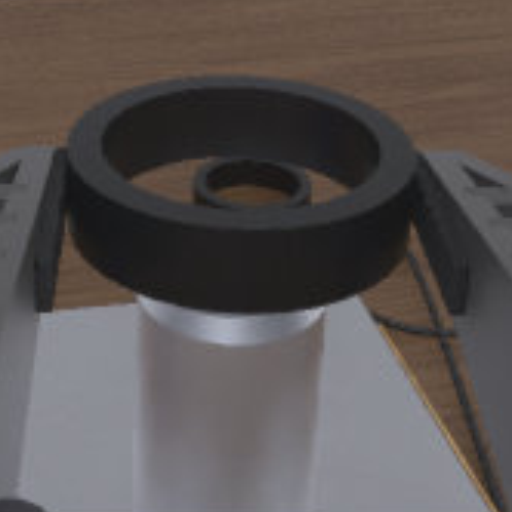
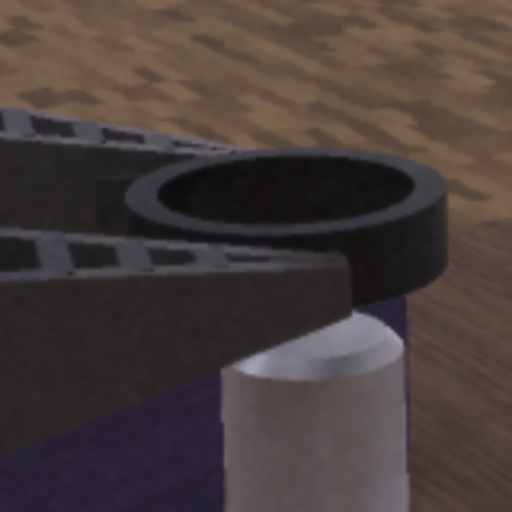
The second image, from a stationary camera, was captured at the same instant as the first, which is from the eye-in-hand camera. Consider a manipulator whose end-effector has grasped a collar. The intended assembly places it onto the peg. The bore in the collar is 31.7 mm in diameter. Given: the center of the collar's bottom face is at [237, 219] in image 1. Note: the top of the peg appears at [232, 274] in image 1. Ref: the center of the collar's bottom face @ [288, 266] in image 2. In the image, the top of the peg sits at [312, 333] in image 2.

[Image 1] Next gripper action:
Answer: It's lined up and straight, so push it straight on.
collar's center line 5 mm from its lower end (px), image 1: [239, 180]
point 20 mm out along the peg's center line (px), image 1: [239, 122]
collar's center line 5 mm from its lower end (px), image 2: [287, 227]
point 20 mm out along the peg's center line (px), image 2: [307, 177]
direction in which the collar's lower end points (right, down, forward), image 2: [0.02, 0.98, 0.18]
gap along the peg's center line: 8.9 mm
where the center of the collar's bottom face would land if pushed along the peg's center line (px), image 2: [290, 335]
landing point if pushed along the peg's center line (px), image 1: [234, 286]

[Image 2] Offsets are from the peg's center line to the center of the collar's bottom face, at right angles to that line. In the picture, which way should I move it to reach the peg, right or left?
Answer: right

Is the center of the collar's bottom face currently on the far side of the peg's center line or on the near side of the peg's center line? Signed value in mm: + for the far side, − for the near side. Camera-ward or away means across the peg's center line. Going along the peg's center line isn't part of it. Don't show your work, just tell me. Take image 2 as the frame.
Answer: -0.5
